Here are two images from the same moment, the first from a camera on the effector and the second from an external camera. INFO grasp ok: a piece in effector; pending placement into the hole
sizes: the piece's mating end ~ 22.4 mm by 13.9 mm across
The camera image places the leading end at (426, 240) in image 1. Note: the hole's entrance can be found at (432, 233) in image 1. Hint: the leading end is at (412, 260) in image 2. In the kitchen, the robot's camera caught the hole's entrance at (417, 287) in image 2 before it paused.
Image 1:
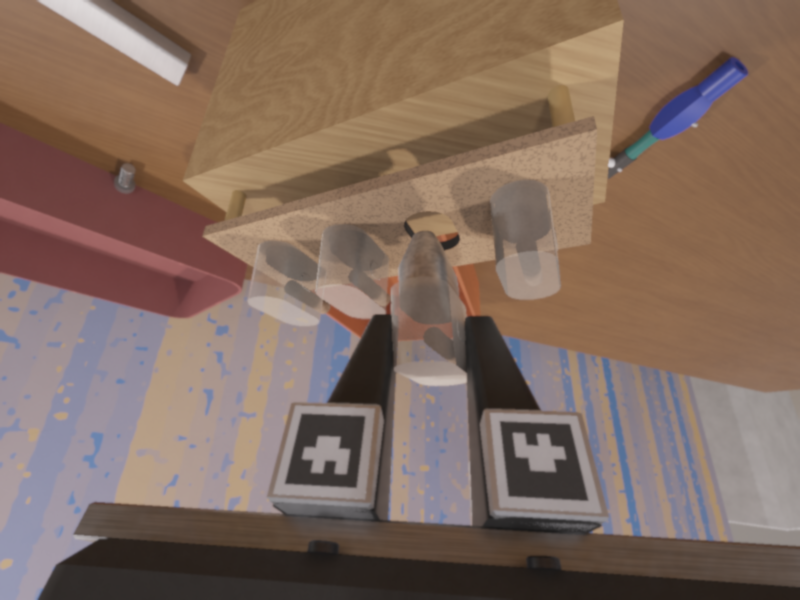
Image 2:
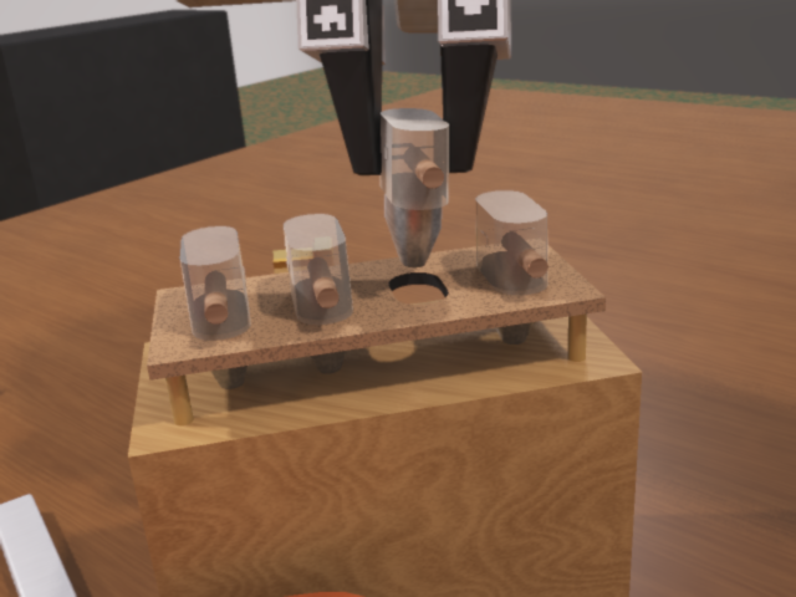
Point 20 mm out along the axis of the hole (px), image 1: (432, 290)
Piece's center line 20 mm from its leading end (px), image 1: (430, 301)
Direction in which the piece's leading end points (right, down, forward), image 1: [-0.02, -0.91, 0.41]
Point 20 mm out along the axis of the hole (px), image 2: (413, 220)
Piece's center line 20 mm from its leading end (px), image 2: (413, 193)
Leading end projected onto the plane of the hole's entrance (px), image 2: (413, 280)
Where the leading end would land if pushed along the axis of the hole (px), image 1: (426, 223)

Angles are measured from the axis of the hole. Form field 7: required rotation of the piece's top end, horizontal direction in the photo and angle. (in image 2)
Left, 3.8°

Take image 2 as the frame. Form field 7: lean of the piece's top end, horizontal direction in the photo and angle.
Right, 3.8°

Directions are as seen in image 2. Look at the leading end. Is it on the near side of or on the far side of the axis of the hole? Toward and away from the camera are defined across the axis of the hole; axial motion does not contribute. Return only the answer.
Far side

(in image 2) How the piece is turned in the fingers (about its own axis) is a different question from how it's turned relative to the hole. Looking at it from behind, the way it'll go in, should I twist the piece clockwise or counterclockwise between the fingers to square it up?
clockwise

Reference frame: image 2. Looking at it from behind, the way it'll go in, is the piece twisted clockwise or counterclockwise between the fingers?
counterclockwise

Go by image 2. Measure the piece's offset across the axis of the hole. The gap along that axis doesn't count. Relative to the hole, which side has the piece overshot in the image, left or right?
Left

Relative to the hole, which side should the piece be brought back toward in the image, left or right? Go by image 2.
Right

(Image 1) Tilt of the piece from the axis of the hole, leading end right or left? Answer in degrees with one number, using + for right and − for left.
-3.7

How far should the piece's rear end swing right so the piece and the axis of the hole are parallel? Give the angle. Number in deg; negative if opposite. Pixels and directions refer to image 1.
-3.7
